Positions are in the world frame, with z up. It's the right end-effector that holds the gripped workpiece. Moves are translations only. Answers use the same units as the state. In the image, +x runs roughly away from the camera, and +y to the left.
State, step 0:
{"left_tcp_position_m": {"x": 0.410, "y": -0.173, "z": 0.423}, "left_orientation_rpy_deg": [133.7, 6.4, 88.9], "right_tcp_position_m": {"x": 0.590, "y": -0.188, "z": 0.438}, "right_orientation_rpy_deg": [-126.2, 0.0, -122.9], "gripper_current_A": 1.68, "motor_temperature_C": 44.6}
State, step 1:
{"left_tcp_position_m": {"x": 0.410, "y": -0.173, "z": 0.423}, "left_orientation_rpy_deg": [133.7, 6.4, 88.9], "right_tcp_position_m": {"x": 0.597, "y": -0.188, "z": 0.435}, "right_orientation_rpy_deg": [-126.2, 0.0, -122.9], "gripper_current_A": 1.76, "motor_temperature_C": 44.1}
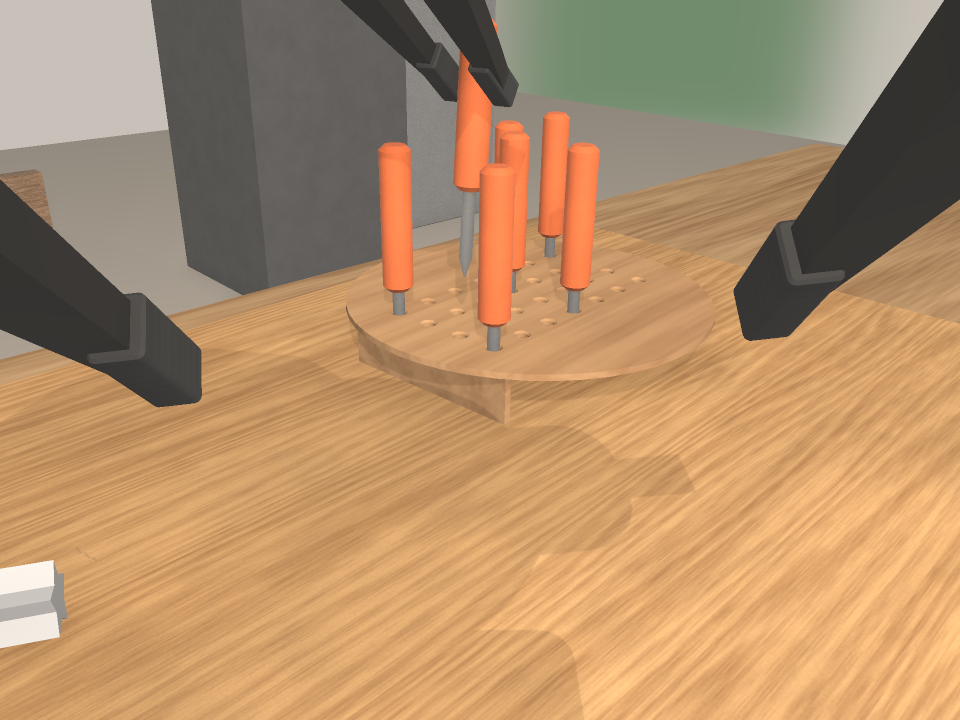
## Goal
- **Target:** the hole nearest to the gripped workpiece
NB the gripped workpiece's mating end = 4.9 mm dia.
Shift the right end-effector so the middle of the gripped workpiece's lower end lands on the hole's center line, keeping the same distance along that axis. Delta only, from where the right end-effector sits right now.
{"x": -0.002, "y": 0.002, "z": 0.000}
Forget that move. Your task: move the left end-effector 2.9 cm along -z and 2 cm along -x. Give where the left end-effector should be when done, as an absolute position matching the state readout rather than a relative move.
{"x": 0.390, "y": -0.173, "z": 0.394}
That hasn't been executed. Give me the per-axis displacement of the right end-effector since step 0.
{"x": 0.007, "y": 0.000, "z": -0.003}
